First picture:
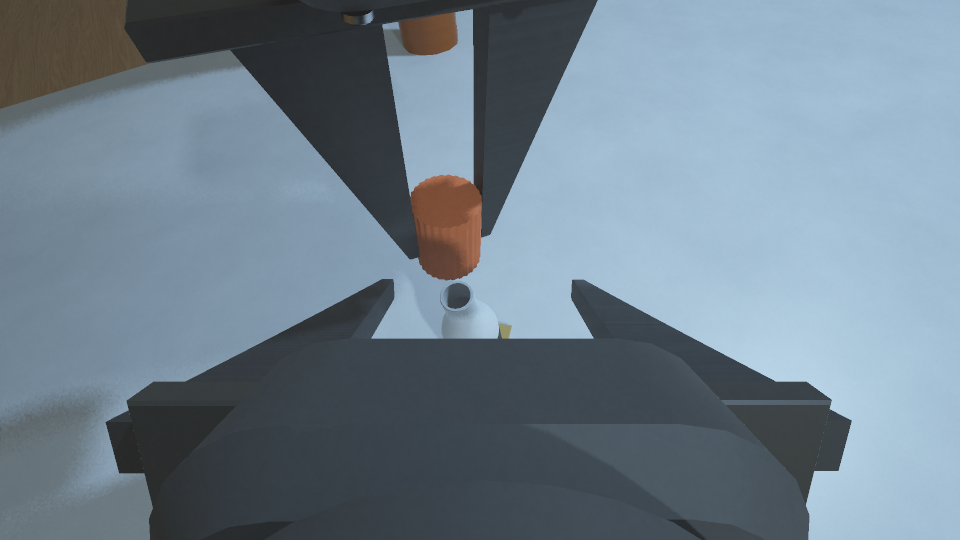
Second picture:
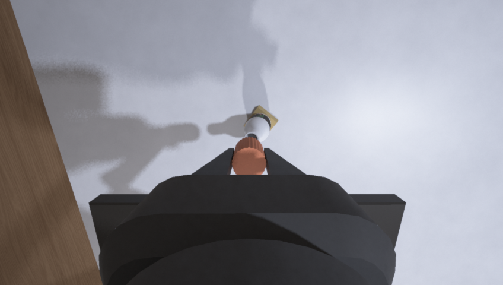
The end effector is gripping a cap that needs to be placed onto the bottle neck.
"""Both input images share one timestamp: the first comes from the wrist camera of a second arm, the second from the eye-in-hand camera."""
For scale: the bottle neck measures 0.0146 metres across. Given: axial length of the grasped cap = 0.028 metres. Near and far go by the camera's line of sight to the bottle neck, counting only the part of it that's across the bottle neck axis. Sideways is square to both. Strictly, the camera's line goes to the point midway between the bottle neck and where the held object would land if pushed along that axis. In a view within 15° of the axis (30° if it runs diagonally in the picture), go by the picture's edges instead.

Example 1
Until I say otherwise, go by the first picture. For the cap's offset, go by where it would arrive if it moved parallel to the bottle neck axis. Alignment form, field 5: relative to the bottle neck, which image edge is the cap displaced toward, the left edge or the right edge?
Right edge
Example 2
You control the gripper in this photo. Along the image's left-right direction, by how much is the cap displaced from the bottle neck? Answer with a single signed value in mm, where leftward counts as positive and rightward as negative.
-3 mm
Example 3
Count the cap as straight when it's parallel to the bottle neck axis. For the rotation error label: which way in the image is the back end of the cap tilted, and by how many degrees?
Right, 10°
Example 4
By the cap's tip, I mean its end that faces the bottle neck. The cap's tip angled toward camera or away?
toward
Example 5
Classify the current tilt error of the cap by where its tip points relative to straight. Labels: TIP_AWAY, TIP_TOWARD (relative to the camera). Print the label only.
TIP_TOWARD
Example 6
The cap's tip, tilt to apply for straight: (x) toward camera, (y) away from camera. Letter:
y
